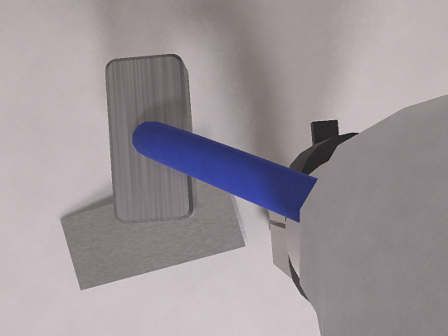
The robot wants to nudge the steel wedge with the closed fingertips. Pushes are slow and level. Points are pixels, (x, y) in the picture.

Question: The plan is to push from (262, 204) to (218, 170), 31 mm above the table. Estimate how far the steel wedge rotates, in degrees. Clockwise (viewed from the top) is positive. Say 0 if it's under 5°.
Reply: -19
